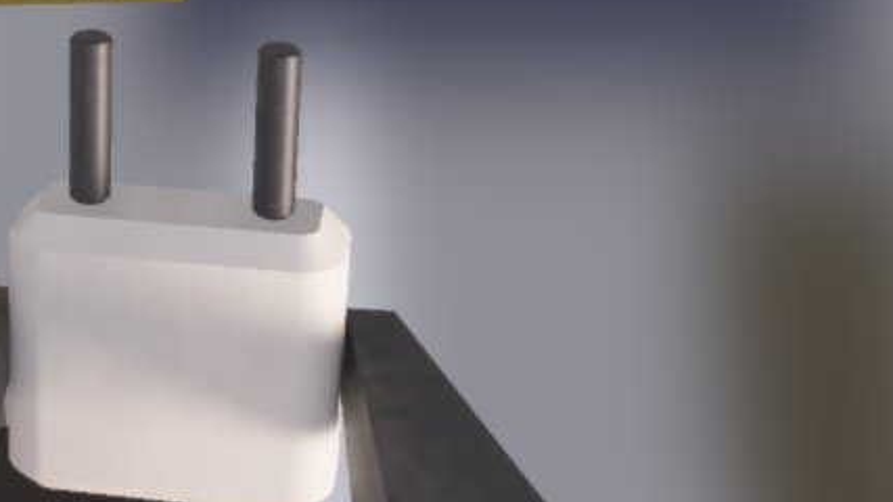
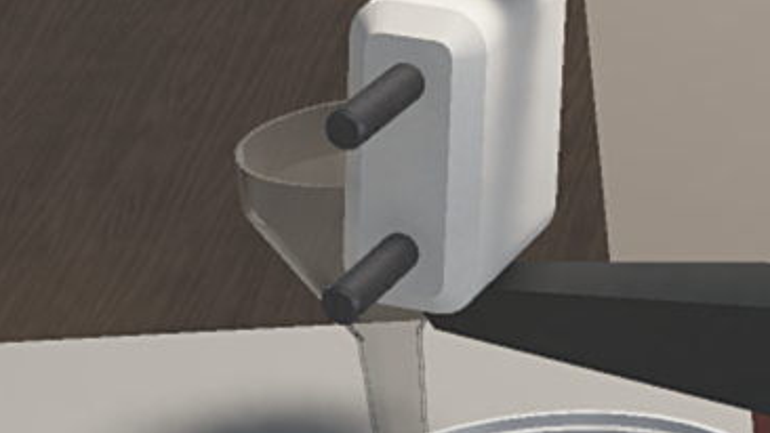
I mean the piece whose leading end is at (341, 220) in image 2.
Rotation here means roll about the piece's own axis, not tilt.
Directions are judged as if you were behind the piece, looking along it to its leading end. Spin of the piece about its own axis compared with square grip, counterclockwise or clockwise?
Counterclockwise

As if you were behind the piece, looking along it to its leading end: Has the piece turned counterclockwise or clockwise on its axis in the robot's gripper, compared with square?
Counterclockwise

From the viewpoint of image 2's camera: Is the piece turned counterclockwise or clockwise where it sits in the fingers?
Clockwise
